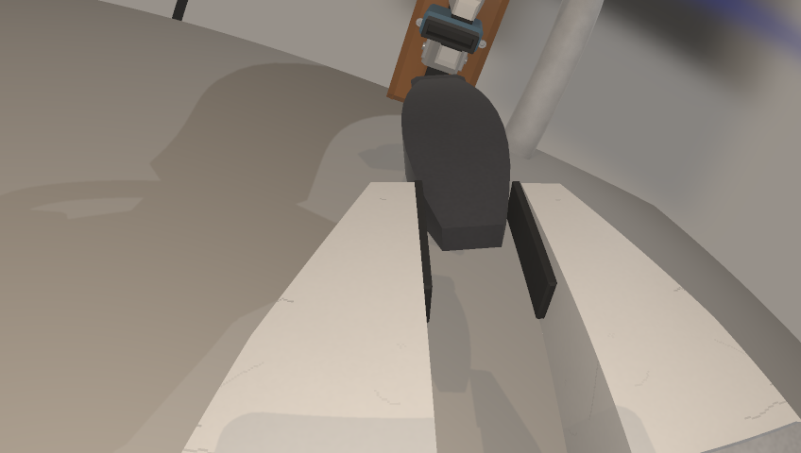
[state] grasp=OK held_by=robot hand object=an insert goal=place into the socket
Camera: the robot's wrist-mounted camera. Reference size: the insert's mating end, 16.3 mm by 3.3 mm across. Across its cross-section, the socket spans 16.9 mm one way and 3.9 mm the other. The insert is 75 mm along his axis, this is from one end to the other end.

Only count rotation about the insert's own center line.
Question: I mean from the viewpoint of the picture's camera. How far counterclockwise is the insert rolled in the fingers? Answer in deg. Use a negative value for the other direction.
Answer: 5
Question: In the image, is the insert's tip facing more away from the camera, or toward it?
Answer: away
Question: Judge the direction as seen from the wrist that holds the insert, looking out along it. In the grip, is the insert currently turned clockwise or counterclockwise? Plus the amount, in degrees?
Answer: 5° counterclockwise
